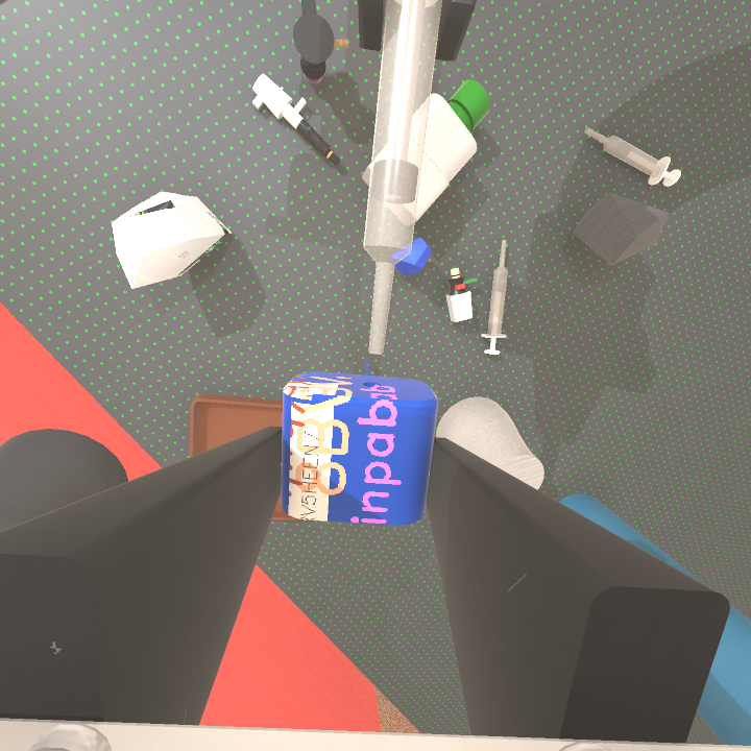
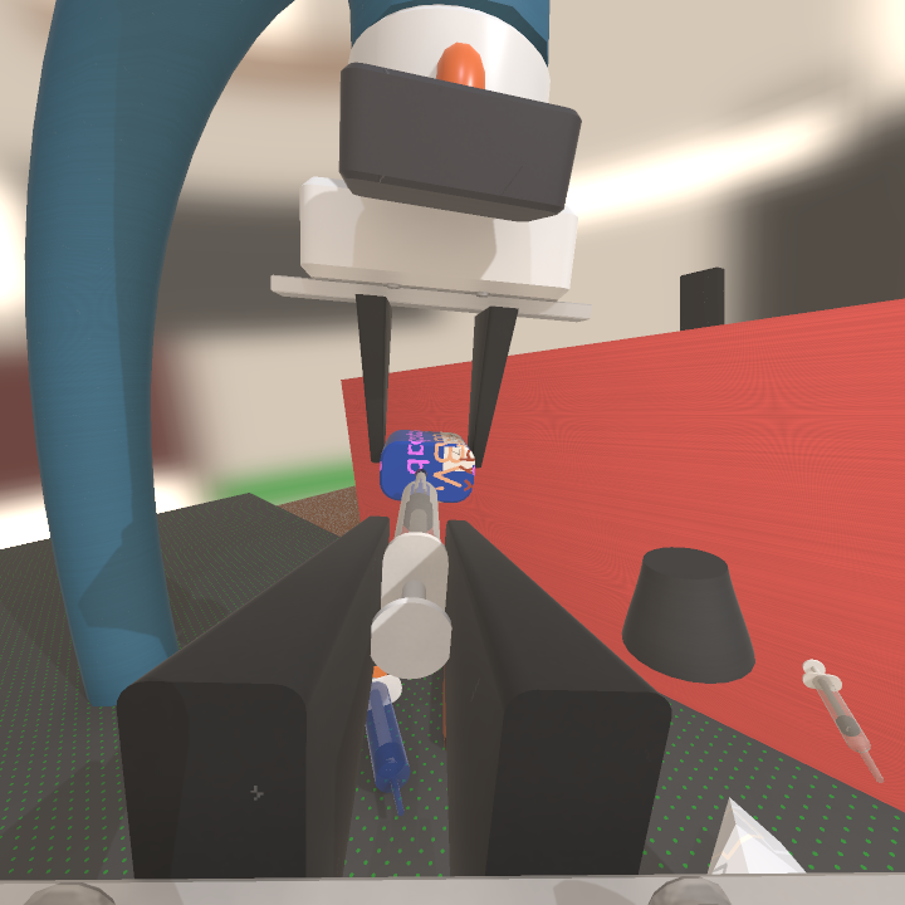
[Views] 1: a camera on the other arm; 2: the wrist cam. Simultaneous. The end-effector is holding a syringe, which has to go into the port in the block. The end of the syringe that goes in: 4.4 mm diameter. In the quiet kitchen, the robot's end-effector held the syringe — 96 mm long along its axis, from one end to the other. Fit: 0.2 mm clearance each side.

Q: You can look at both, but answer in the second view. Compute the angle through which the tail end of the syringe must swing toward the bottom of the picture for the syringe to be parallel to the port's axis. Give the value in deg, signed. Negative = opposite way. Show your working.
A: Tip at (421, 476)
50 mm back along its center line: (417, 527)
If it were straight, that would be at (424, 525)
The difference has a component of 2.7 px toward the bottom of the picture
At about 3.64 px/mm, that's 2.7 / 3.64 = 0.7 mm
Its tail end leans asin(0.7 / 50) = 1° that way, so its tip points toward the top of the picture
Final answer: -1
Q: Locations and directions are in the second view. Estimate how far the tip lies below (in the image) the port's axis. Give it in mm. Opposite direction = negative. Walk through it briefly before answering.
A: Tip at (421, 476), port at (421, 474)
Gap along the axis ≈ 8.5 mm
Pushed straight in, it lands at (420, 471)
Its miss has a component of 3.4 px toward the top of the picture
Scale that way ≈ 2.46 px/mm
Offset = 3.4 / 2.46 = 1.4 mm
Final answer: -1.4
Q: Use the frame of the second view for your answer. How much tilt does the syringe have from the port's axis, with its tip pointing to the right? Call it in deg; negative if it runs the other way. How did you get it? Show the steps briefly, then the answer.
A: Tip at (421, 476)
50 mm back along its center line: (417, 527)
If it were straight, that would be at (424, 525)
The difference has a component of 6.1 px to the left
At about 3.85 px/mm, that's 6.1 / 3.85 = 1.6 mm
Its tail end leans asin(1.6 / 50) = 2° that way, so its tip points to the right
Final answer: 2
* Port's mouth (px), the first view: (372, 384)
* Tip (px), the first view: (375, 353)
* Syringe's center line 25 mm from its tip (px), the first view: (387, 247)
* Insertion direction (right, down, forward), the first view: [-0.08, 0.97, 0.23]
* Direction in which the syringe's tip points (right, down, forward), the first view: [-0.11, 0.97, 0.21]
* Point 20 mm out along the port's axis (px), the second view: (421, 488)
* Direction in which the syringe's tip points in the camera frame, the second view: [-0.06, -0.21, 0.98]
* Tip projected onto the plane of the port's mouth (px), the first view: (373, 386)
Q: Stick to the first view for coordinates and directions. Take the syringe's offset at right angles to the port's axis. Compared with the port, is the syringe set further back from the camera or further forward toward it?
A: Further forward
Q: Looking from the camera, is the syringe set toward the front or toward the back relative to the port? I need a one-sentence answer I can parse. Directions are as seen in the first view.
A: It is set toward the front.
